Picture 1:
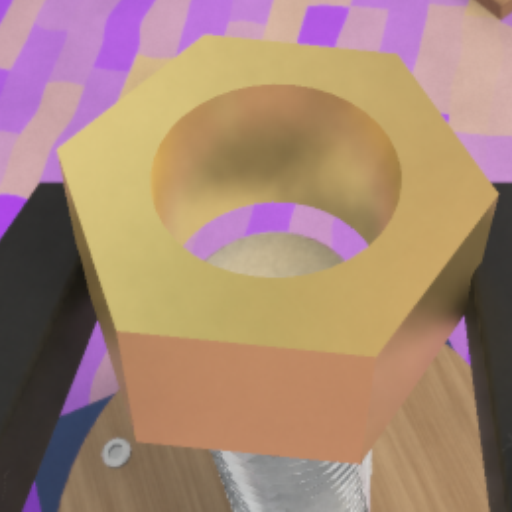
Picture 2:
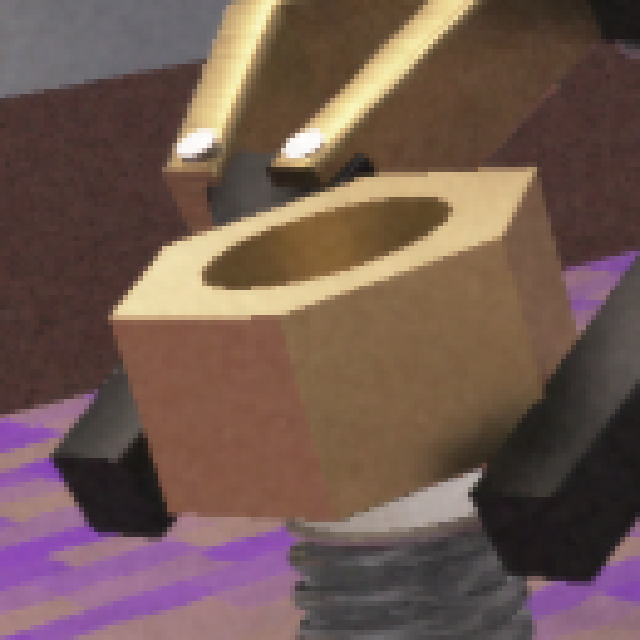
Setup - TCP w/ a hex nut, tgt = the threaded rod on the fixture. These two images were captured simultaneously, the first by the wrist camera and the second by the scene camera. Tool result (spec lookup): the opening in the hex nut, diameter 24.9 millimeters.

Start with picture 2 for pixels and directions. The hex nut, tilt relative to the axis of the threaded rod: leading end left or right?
Right
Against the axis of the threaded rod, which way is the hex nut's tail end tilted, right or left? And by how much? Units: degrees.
8° left
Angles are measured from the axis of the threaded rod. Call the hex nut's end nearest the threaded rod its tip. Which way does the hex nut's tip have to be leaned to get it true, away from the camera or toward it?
Toward
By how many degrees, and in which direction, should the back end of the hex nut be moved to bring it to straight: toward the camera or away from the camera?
3°, away from the camera
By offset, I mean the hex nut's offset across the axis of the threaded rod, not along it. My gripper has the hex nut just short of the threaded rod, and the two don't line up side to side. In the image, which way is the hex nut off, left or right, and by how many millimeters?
Left, 1.1 mm
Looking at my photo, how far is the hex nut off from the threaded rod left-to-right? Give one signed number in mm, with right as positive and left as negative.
-1.1 mm
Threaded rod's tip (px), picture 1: (269, 314)
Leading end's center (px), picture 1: (275, 288)
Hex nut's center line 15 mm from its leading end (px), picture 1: (277, 205)
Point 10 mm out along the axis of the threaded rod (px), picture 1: (262, 275)
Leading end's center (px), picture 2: (381, 438)
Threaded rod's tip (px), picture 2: (399, 498)
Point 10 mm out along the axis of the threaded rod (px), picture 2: (387, 399)
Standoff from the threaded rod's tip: 6.1 mm
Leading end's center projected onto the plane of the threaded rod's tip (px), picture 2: (388, 498)
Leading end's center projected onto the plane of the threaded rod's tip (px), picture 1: (279, 312)
